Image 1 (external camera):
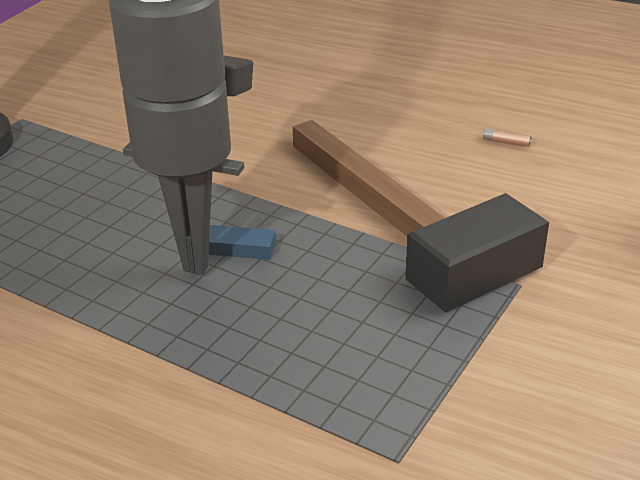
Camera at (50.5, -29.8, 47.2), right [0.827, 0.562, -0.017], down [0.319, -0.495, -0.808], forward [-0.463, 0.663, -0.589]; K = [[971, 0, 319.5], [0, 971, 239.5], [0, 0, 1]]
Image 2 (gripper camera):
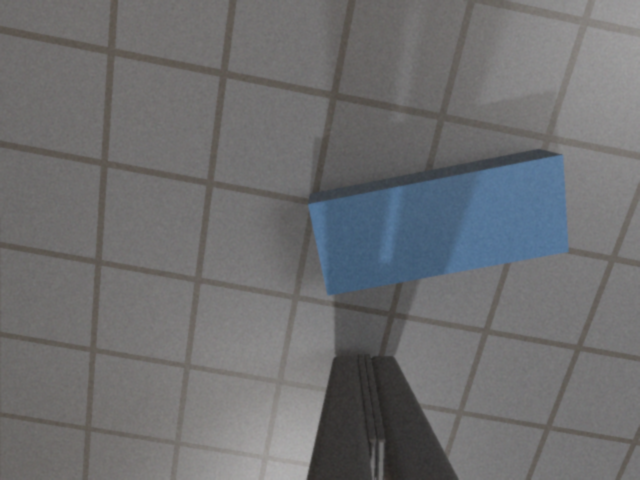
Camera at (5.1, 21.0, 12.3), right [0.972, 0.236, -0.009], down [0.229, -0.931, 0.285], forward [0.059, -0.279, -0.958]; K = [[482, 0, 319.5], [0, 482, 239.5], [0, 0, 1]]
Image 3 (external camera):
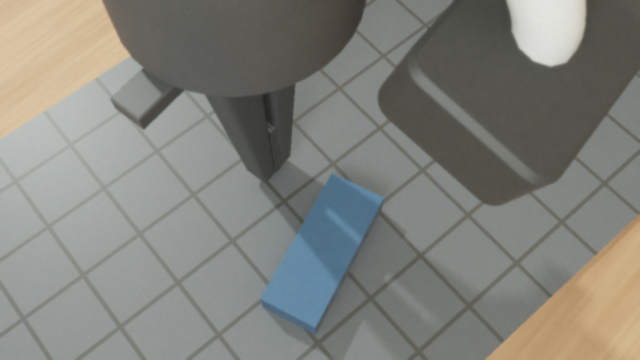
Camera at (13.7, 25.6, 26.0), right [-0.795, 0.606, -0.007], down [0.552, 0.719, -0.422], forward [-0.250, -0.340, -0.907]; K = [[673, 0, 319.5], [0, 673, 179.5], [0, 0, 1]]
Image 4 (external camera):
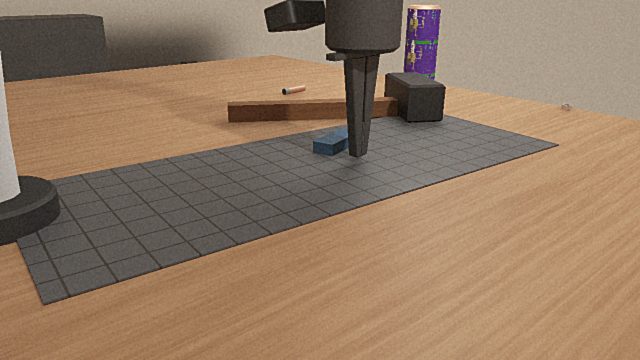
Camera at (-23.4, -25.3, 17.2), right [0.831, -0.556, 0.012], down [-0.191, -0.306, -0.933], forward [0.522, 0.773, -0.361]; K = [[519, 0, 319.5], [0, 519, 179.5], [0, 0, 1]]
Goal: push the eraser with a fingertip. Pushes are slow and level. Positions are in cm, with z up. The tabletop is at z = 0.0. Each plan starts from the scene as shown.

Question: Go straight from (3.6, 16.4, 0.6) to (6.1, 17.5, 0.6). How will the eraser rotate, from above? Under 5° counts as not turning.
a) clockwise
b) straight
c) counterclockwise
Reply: b

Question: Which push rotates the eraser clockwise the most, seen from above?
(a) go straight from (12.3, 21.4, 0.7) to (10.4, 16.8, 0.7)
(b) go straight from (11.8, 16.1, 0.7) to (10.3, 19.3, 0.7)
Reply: (a)

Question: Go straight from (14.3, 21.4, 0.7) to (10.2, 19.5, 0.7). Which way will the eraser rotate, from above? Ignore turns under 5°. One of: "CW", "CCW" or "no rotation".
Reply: no rotation

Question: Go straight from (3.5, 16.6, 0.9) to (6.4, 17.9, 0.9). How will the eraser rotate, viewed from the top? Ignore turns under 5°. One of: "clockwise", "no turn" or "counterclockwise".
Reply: no turn

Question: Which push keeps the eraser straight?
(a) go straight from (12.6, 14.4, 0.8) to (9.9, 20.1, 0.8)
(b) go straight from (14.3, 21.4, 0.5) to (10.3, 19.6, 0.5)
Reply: (b)

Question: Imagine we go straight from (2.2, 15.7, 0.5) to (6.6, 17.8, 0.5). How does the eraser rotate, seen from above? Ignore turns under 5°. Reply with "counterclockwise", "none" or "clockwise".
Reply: none

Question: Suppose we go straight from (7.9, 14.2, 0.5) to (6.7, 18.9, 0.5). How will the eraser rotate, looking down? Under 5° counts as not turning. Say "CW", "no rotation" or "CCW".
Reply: CW

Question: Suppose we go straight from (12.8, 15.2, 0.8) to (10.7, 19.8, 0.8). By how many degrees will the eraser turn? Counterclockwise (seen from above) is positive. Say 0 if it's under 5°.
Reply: 28
